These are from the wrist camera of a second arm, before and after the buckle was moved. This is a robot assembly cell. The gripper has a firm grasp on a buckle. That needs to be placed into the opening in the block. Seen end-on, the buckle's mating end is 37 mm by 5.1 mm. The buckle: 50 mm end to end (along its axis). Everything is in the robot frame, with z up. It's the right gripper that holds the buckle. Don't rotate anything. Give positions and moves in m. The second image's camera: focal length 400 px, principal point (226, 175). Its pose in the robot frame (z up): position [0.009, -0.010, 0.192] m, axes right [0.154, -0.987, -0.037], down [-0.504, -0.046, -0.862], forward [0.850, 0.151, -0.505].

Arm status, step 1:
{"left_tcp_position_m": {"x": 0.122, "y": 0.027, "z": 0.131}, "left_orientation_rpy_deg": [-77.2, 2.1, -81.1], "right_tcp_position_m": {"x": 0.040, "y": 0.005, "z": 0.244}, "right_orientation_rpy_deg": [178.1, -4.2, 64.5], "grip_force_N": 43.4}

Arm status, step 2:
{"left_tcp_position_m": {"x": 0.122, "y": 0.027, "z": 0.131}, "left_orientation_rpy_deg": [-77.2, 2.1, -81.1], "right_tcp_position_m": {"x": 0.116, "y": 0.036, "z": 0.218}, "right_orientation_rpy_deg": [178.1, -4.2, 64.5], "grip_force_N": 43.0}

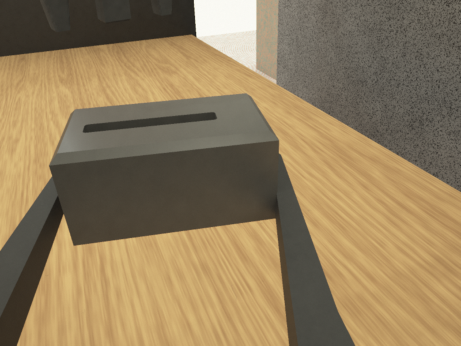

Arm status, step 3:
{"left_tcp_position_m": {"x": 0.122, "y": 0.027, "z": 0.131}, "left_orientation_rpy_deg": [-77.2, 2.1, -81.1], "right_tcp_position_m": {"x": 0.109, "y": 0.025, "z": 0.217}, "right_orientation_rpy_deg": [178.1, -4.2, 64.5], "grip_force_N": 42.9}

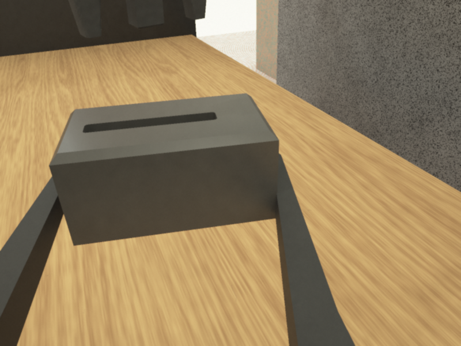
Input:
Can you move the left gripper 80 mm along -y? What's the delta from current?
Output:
{"x": 0.000, "y": -0.080, "z": 0.000}
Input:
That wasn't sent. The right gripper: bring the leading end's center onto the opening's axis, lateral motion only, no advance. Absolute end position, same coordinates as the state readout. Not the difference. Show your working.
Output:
Now at {"x": 0.109, "y": 0.025, "z": 0.217}
Move by {"x": -0.002, "y": 0.002, "z": 0.000}
x: 0.109 - 0.002 = 0.107
y: 0.025 + 0.002 = 0.027
z: 0.217 + 0.000 = 0.217
Answer: {"x": 0.107, "y": 0.027, "z": 0.217}
